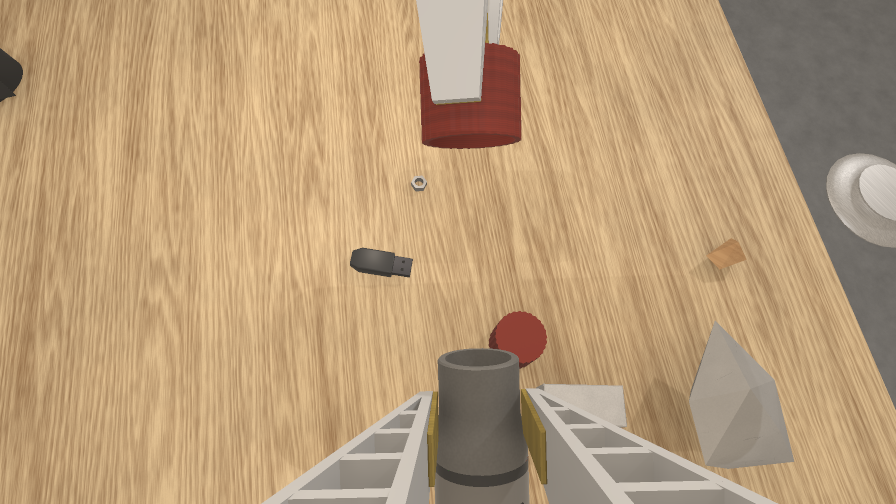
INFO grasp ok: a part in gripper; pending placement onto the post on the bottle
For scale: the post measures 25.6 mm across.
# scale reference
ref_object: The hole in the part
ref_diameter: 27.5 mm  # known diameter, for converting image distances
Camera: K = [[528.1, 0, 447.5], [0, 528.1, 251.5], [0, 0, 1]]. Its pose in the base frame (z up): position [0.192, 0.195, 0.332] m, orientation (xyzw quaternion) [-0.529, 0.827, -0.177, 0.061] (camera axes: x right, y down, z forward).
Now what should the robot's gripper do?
Move the part 4 mm towards the camera. Then slide it straight on.
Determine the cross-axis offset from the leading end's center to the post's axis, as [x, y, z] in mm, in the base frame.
[-1.4, 1.0, 3.7]
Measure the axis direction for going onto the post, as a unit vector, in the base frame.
[-0.85, 0.34, -0.40]
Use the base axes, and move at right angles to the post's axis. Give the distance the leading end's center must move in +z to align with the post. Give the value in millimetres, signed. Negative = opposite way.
+4
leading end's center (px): (471, 141)
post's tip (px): (478, 357)
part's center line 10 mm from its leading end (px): (470, 109)
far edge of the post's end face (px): (477, 348)
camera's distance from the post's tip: 17.0 cm
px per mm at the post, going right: 3.2
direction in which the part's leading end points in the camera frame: [0.03, 1.00, 0.06]
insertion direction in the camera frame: [0.03, 1.00, 0.05]
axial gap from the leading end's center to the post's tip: 68 mm
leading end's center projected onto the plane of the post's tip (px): (477, 354)
